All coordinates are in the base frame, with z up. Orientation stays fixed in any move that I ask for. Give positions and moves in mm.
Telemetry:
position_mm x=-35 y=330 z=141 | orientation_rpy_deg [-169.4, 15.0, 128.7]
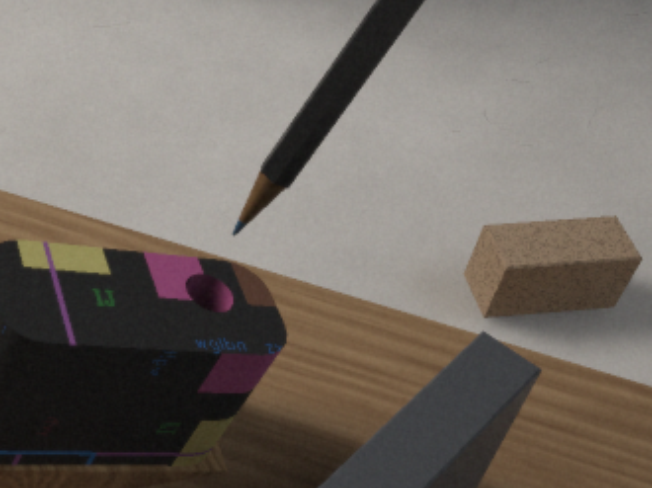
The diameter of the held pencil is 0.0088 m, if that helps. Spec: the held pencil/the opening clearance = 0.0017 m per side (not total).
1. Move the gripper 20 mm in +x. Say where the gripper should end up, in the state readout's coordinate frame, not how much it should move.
x=-15 y=330 z=141
